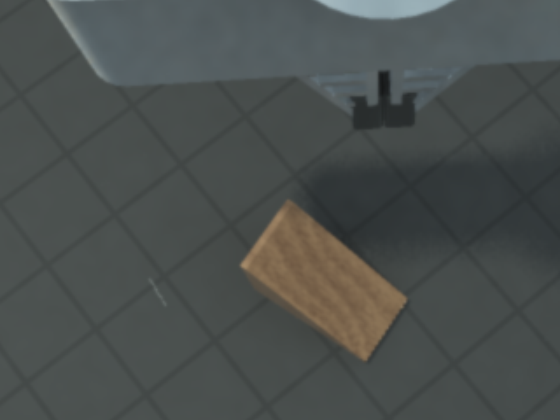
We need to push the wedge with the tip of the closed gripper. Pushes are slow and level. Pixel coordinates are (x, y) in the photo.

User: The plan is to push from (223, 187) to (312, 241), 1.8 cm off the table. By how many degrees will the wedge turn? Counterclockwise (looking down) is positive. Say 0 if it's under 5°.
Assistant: -43
